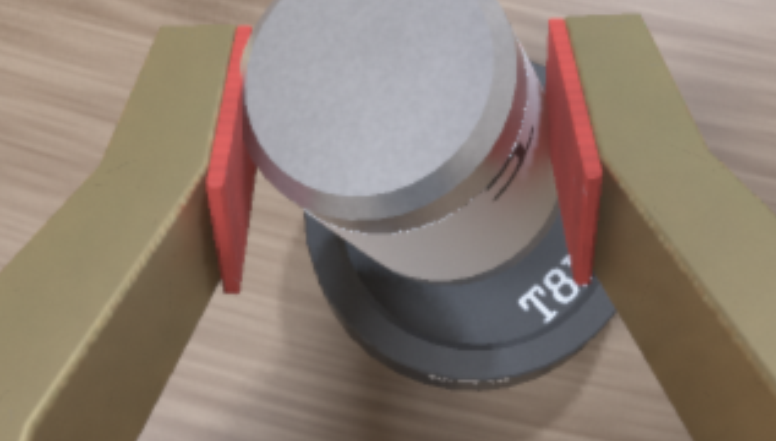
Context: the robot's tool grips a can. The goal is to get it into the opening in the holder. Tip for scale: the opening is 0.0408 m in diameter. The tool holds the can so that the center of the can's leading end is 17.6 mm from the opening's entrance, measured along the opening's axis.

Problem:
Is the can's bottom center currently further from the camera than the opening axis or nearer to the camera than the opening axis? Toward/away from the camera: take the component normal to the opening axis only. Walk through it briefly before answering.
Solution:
Bottom at (456, 175), opening at (477, 209)
Gap along the axis ≈ 17.6 mm
Pushed straight in, it lands at (452, 209)
Its miss has a component of 4.0 px nearer to the camera
Scale that way ≈ 6.38 px/mm
Offset = 4.0 / 6.38 = 0.6 mm
Final answer: nearer
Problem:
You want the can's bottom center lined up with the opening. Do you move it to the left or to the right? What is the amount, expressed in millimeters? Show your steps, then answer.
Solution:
Bottom at (456, 175), opening at (477, 209)
Gap along the axis ≈ 17.6 mm
Pushed straight in, it lands at (452, 209)
Its miss has a component of 24.3 px to the left
Scale that way ≈ 6.66 px/mm
Offset = 24.3 / 6.66 = 3.6 mm
Final answer: right, 3.6 mm
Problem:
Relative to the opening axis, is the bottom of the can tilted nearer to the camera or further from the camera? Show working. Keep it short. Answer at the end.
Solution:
Bottom at (456, 175)
30 mm back along its center line: (395, 104)
If it were straight, that would be at (465, 98)
The difference has a component of 13.8 px nearer to the camera
At about 8.31 px/mm, that's 13.8 / 8.31 = 1.7 mm
Its upper end leans asin(1.7 / 30) = 3° that way, so its bottom points further from the camera
Final answer: further
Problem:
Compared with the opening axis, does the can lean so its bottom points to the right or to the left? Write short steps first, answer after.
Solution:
Bottom at (456, 175)
30 mm back along its center line: (395, 104)
If it were straight, that would be at (465, 98)
The difference has a component of 68.3 px to the left
At about 8.87 px/mm, that's 68.3 / 8.87 = 7.7 mm
Its upper end leans asin(7.7 / 30) = 15° that way, so its bottom points to the right
Final answer: right
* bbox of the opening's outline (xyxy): [341, 84, 610, 342]
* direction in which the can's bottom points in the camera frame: [0.27, 0.45, 0.85]
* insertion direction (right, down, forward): [0.01, 0.48, 0.88]
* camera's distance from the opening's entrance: 17.8 cm
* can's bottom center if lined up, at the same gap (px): (483, 175)
